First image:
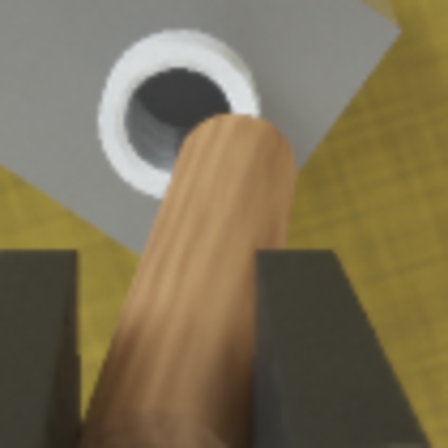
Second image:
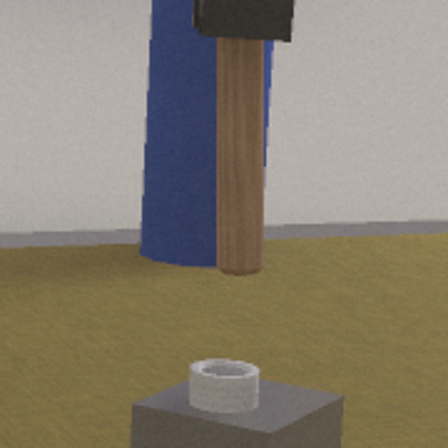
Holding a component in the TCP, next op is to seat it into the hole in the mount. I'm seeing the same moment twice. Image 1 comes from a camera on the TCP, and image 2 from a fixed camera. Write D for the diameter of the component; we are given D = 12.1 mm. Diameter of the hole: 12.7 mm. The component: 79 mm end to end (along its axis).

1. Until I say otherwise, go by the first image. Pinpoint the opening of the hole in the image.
(178, 123)
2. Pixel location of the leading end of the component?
(237, 165)
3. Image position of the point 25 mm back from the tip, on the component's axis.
(217, 242)
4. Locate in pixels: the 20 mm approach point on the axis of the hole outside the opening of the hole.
(173, 163)
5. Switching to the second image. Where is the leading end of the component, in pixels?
(240, 273)
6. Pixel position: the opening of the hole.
(224, 368)
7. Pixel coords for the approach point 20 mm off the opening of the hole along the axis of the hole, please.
(229, 295)
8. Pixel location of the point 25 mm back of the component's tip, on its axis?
(239, 177)
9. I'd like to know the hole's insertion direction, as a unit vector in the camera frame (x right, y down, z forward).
[-0.05, 0.98, 0.17]
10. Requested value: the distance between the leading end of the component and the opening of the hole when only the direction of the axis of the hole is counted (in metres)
0.027
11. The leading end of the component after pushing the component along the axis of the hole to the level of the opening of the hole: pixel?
(234, 375)
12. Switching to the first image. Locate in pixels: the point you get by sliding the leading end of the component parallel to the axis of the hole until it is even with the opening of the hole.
(237, 109)
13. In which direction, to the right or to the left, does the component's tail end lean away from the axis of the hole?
Left
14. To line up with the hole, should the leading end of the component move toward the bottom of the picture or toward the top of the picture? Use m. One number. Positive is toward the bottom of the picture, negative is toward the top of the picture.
+0.002
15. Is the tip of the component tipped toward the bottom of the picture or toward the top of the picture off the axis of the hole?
Up
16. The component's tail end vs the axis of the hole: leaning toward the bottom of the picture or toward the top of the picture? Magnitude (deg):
3 degrees down
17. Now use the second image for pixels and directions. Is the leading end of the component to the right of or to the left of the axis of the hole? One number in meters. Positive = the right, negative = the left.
+0.003
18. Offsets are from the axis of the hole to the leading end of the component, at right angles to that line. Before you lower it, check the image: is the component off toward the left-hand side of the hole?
No
